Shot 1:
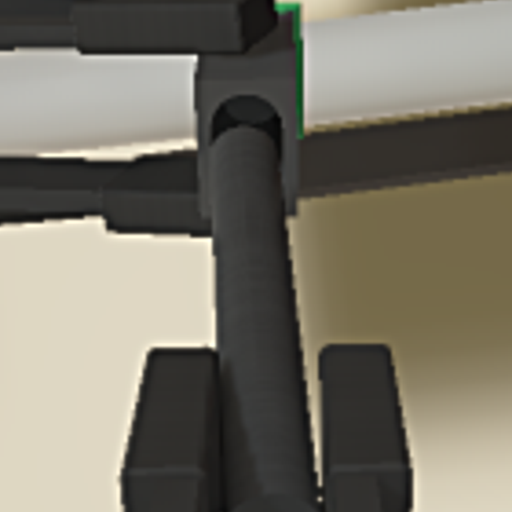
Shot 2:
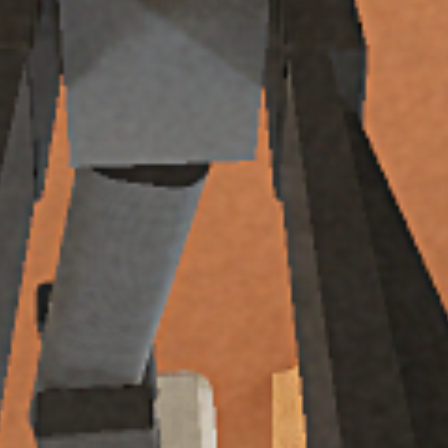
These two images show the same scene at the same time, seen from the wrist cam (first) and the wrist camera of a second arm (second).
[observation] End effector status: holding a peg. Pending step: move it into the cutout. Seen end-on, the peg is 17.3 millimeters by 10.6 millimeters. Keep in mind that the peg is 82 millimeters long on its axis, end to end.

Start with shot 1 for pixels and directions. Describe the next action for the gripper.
Swing the peg's back end 4° left and 8° closer to the camera, pivoting on its tip. Twist it 6° clockwise, as seen from its back end. Shift the peg 1.7 mm closer to the camera. Then guide it straight in.
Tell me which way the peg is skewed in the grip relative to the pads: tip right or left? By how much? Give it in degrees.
3° left
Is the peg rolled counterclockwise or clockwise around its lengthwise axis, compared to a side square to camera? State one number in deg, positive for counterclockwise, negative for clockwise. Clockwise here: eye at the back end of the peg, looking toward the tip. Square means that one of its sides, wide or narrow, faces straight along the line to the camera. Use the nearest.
4
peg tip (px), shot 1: (247, 177)
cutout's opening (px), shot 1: (247, 150)
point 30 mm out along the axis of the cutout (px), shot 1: (242, 223)
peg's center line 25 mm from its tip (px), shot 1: (253, 265)
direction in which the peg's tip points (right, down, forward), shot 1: [-0.07, -0.63, 0.77]
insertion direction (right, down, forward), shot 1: [-0.01, -0.51, 0.86]
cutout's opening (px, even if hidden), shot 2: (159, 113)
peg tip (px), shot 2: (146, 150)
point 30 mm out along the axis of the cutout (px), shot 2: (158, 248)
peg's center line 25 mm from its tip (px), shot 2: (120, 250)
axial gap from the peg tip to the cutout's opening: 7.5 mm
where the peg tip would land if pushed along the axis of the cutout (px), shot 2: (146, 113)
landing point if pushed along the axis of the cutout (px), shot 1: (248, 160)
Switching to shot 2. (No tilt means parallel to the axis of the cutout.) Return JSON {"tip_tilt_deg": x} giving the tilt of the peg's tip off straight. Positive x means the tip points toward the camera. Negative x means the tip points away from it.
{"tip_tilt_deg": 3}
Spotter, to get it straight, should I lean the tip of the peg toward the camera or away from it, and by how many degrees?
Away from the camera, 3°
